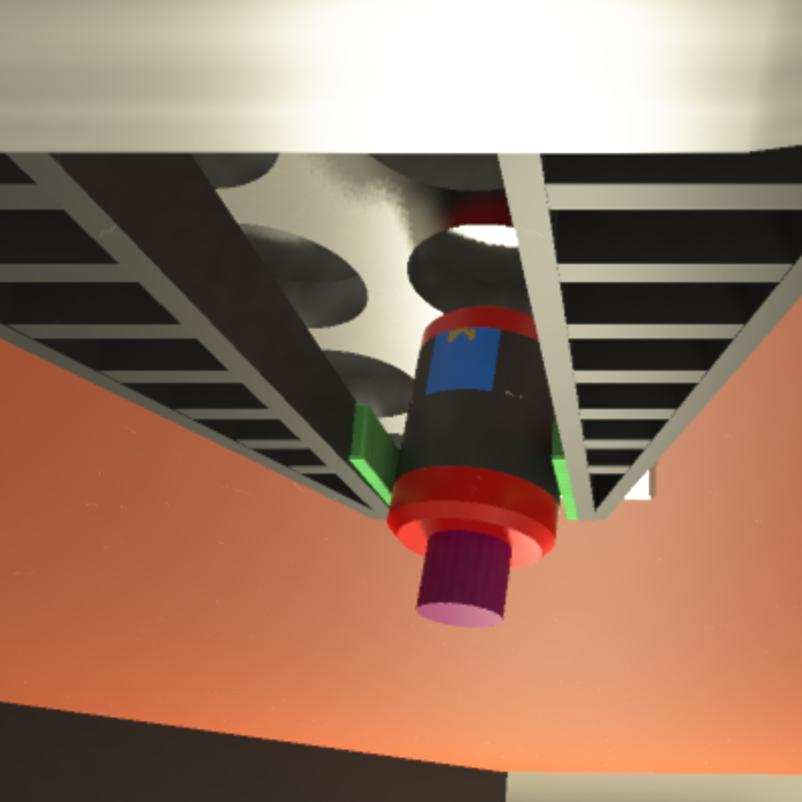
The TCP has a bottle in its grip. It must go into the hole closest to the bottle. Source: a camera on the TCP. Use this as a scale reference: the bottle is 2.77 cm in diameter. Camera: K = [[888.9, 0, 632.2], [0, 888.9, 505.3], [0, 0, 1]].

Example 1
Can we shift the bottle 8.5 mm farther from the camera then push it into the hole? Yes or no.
No. That move goes the wrong way. Tilt the bottle's rear end 3° right and 3° farther from the camera, pivoting on its leading end. Move the bottle 8.5 mm closer to the camera. Then push it straight in.
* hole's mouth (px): (499, 283)
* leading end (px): (500, 344)
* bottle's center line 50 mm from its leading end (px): (460, 608)
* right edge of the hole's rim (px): (589, 294)
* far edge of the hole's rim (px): (495, 329)
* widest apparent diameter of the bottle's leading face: 132 px
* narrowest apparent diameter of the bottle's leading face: 70 px
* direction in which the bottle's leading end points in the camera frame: [0.07, -0.92, 0.39]
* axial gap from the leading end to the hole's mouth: 7.3 mm
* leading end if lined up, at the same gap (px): (496, 319)
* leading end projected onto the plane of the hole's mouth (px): (503, 309)
